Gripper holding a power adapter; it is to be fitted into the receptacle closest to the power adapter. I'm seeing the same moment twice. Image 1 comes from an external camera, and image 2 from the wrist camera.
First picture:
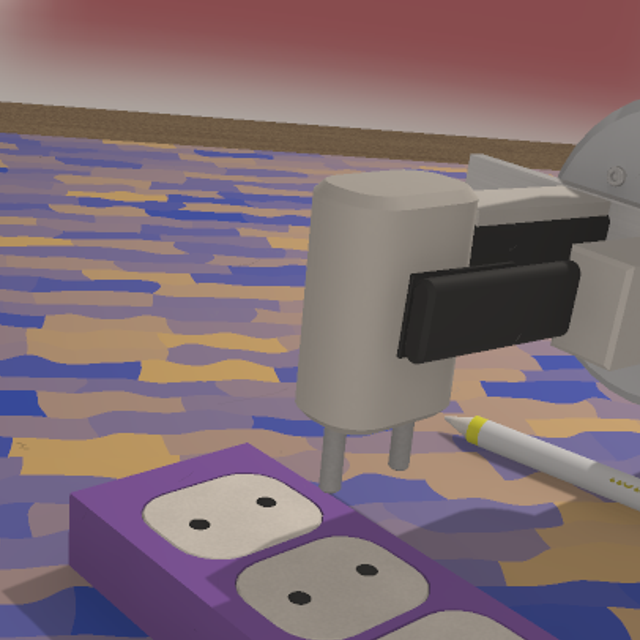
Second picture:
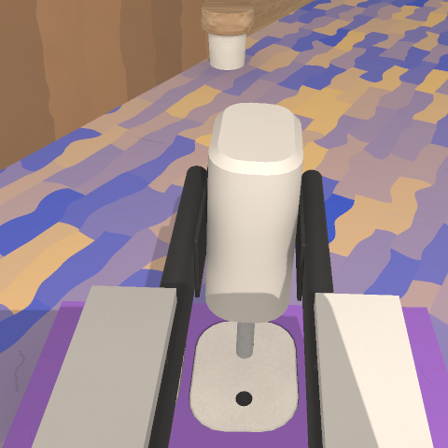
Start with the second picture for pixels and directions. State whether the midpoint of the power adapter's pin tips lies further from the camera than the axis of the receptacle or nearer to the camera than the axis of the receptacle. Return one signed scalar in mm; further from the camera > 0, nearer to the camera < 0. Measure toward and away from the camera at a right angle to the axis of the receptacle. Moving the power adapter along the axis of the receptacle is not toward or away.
-5.0
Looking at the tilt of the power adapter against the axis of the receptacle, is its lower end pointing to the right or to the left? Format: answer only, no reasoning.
left
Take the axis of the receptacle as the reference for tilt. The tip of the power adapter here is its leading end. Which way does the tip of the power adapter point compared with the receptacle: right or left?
Left
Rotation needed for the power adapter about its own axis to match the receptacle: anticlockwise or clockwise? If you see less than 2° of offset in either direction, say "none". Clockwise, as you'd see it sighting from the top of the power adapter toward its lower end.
none
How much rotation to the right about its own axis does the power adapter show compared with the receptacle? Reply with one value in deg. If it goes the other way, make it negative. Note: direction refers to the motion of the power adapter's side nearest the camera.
-1
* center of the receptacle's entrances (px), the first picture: [334, 583]
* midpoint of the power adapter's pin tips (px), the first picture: [364, 478]
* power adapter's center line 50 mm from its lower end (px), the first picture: [392, 238]
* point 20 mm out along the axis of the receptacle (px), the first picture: [345, 499]
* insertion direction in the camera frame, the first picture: [-0.12, 0.91, 0.39]
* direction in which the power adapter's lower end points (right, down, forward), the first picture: [-0.10, 0.92, 0.38]
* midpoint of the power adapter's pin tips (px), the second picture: [246, 324]
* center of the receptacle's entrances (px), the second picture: [245, 370]
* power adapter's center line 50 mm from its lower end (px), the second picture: [255, 168]
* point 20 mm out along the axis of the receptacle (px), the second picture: [246, 319]
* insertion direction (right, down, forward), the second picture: [-0.04, 0.91, 0.42]
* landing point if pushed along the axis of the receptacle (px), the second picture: [244, 384]
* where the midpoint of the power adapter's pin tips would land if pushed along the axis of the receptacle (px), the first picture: [351, 576]
